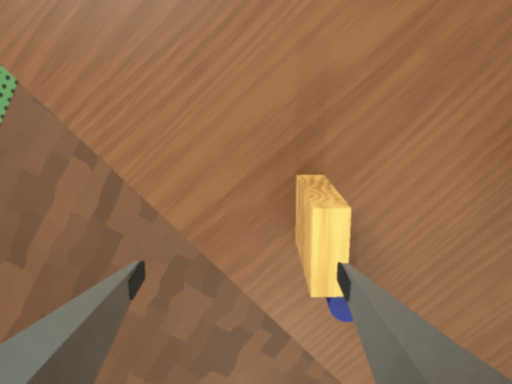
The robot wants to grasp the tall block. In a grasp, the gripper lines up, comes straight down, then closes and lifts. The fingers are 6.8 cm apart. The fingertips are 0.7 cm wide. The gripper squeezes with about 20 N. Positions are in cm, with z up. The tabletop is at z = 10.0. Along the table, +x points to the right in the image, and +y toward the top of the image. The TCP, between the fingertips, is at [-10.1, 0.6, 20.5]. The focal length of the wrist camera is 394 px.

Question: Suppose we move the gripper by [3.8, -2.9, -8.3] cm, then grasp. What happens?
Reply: It's held firmly, and lifts cleanly.

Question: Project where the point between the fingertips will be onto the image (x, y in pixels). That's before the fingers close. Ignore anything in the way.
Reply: [312, 252]

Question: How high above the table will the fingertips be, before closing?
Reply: 2.2 cm

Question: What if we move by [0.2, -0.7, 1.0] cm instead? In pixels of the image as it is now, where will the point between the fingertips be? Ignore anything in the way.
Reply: [245, 301]

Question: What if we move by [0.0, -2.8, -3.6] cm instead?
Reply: [244, 291]

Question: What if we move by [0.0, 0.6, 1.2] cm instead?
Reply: [240, 268]

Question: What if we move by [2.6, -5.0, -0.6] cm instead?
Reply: [306, 376]
